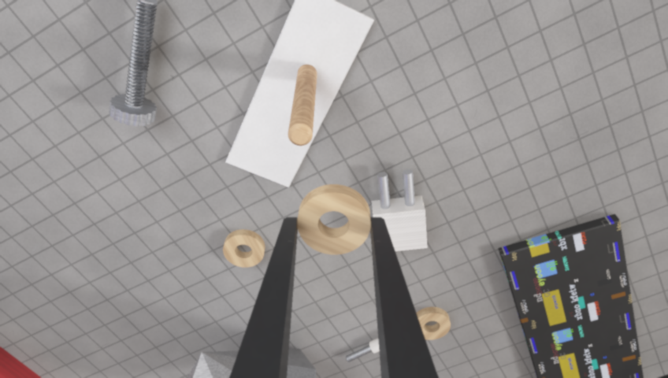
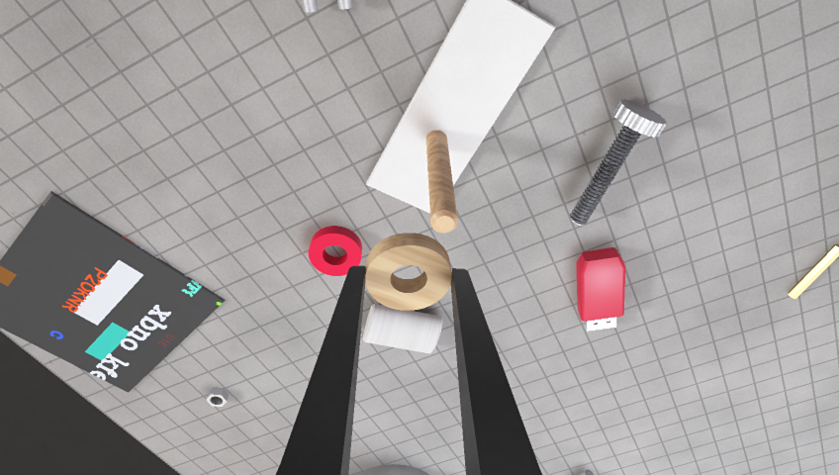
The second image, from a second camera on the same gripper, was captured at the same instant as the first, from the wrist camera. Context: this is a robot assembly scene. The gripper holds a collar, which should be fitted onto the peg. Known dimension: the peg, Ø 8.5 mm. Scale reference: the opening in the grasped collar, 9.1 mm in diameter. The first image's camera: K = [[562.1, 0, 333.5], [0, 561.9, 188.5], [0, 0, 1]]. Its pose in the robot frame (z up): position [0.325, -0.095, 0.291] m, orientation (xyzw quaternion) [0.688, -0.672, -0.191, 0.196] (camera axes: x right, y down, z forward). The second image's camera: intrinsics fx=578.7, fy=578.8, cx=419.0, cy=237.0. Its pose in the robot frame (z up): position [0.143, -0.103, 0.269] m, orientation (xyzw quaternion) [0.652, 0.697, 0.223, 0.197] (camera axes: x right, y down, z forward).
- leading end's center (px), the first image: (334, 215)
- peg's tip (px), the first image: (300, 136)
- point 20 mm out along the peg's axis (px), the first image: (296, 165)
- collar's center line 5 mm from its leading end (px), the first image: (333, 224)
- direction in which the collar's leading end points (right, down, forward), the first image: [0.04, -0.48, 0.87]
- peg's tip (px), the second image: (444, 223)
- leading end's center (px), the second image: (407, 265)
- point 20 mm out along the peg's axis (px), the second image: (448, 263)
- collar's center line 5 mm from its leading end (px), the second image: (408, 278)
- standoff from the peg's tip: 34 mm
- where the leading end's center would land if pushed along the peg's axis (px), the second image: (408, 197)
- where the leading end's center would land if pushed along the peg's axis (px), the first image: (334, 160)
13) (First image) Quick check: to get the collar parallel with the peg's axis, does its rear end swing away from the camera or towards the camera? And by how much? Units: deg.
3° away
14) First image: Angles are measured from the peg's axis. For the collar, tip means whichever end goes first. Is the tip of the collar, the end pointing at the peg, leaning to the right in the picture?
Yes
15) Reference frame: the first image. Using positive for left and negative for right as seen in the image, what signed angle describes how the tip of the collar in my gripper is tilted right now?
-2°
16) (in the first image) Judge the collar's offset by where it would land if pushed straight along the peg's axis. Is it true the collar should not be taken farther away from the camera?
Yes
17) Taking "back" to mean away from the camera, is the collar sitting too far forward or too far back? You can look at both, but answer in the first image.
too far back
